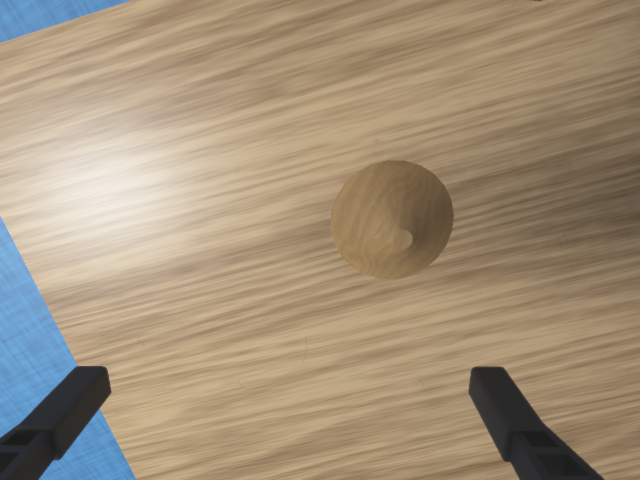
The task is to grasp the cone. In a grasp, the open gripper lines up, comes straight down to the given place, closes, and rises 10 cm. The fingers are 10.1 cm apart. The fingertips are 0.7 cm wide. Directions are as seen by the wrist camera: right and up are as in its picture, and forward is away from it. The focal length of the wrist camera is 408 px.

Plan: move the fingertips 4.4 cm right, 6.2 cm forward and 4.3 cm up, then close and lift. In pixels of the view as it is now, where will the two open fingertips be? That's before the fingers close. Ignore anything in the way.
(284, 232) and (517, 231)

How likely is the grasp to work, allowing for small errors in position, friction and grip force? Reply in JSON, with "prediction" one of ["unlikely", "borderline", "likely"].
{"prediction": "unlikely"}
